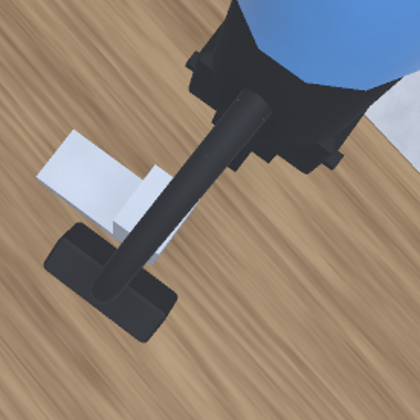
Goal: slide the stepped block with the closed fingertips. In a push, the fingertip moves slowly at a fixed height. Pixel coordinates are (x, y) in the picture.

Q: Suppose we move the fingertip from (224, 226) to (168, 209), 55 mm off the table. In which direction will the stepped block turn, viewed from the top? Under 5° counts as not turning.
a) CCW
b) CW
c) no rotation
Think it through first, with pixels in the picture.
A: In the picture, it goes mostly left.
The center of mass is at (134, 208). Projected to the push's height, it's at (135, 200).
The push's line passes through the center of mass.
Pushing left, through the center of mass, slides it with almost no turn.
Answer: c
